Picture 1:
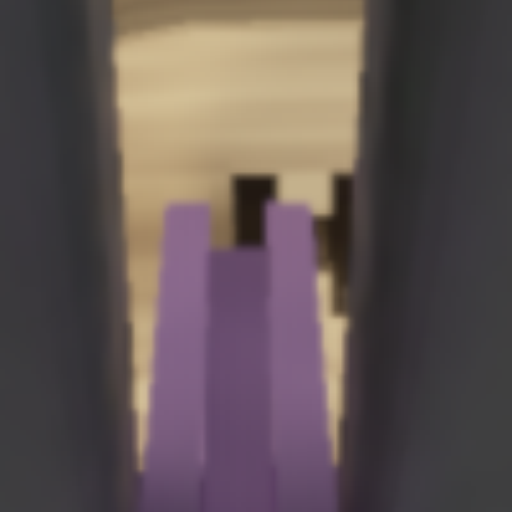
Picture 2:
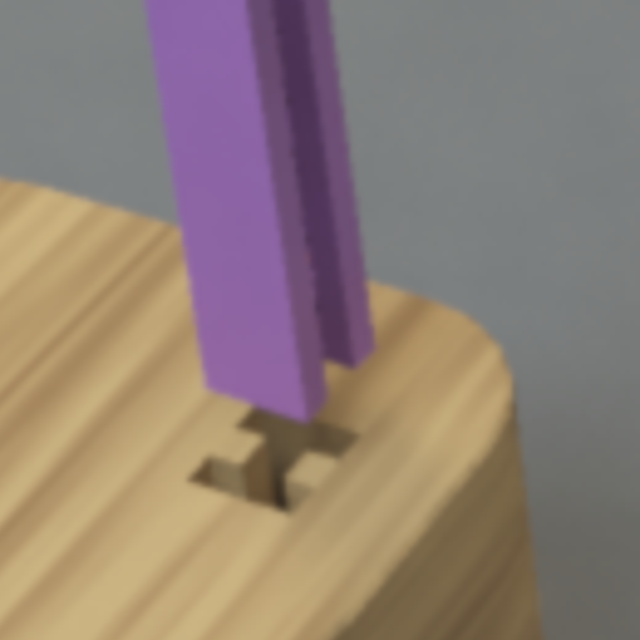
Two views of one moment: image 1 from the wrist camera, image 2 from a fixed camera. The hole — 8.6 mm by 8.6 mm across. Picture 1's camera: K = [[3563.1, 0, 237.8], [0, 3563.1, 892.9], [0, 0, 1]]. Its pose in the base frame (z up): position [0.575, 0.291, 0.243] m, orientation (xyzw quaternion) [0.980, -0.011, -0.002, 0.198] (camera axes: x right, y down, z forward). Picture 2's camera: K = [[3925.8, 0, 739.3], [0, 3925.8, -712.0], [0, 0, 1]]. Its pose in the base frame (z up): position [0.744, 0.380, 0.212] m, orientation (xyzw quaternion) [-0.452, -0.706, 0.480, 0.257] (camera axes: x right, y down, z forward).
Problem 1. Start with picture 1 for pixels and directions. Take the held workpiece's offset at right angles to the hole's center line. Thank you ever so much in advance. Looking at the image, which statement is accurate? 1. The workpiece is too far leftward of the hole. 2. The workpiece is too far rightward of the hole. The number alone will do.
1
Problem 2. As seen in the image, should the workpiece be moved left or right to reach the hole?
Right
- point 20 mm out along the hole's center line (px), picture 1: x=311, y=328
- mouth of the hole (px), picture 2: x=274, y=457
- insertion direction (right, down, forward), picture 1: [0.00, -0.39, 0.92]
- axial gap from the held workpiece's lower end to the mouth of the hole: 3.8 mm
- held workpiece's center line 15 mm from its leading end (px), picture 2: x=265, y=193
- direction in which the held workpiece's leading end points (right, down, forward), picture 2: [0.07, 0.91, 0.41]
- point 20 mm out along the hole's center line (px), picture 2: x=238, y=215
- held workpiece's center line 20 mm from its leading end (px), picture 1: x=238, y=359
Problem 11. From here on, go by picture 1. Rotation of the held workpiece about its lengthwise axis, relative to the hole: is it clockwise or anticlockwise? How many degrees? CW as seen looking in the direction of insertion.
1 degree clockwise
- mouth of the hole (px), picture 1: x=305, y=245
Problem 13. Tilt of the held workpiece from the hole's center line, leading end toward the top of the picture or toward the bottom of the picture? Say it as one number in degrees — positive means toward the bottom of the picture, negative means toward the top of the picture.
0
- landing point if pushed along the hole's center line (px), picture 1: x=238, y=258
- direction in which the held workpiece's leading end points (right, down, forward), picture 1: [0.00, -0.39, 0.92]
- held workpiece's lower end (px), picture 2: x=292, y=374
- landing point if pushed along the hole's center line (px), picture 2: x=298, y=418
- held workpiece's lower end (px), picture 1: x=238, y=273
